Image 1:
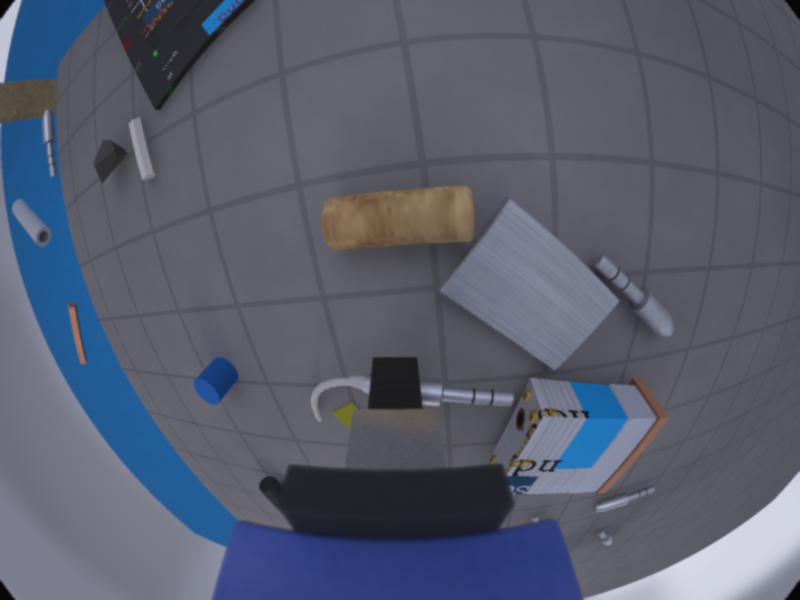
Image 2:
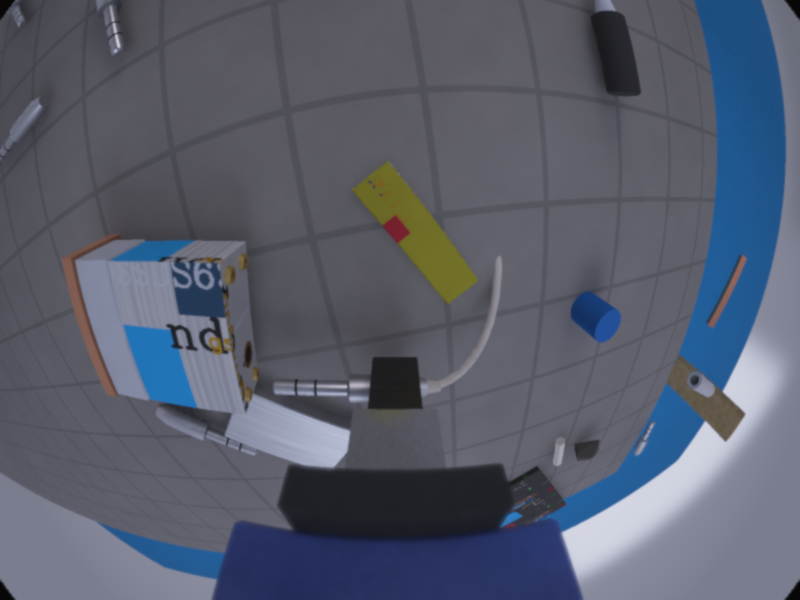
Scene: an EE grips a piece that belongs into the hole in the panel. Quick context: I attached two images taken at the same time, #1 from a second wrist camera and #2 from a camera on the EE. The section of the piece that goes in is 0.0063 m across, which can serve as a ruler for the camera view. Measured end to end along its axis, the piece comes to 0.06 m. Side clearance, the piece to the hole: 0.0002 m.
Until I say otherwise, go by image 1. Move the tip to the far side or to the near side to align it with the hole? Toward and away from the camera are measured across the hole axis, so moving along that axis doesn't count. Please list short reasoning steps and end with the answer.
Image 1: tip at (512, 398), hole at (520, 419)
Image 2: tip at (273, 386), hole at (248, 354)
Let g be the gap along the axis, d the offset away from image 1's camera, and s the offset downward in image 1
s ≈ -8.2 mm
In image 1 it looks 4.3 mm out along the axis: 0.92 g + 0.39 d + 0.01 s = 4.3
In image 2 it looks 11.7 mm across the axis (down is positive): -0.98 d - 0.19 s = 11.7
Solving: g = 9.2 mm, d = -10.3 mm
Final answer: Far side
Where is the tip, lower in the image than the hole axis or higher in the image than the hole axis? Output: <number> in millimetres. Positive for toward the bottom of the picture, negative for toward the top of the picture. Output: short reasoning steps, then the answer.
Tip at (512, 398), hole at (520, 419)
Gap along the axis ≈ 9.1 mm
Pushed straight in, it lands at (532, 400)
Its miss has a component of 19.1 px toward the top of the picture
Scale that way ≈ 2.32 px/mm
Offset = 19.1 / 2.32 = 8.2 mm
Final answer: -8.2
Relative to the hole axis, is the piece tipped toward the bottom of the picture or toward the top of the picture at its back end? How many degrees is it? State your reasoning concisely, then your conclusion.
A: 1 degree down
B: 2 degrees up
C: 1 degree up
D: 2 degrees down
Tip at (512, 398)
50 mm back along its center line: (389, 386)
If it were straight, that would be at (390, 381)
The difference has a component of 4.9 px toward the bottom of the picture
At about 2.53 px/mm, that's 4.9 / 2.53 = 1.9 mm
Its back end leans asin(1.9 / 50) = 2° that way, so its tip points toward the top of the picture
Final answer: D
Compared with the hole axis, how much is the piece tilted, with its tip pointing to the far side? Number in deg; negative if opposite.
-1
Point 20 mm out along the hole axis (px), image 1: (477, 414)
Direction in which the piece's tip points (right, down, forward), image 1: [0.99, 0.12, -0.06]
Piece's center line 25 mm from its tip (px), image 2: (336, 388)
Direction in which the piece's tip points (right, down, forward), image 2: [-0.99, -0.02, -0.16]
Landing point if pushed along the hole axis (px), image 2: (251, 384)
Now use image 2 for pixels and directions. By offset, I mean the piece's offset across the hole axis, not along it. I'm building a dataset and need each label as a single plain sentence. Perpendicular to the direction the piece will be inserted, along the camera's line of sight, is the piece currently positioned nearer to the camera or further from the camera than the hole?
It is positioned further from the camera.
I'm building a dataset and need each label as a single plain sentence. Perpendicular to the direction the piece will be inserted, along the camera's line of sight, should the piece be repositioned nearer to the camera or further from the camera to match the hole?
It should be repositioned nearer to the camera.
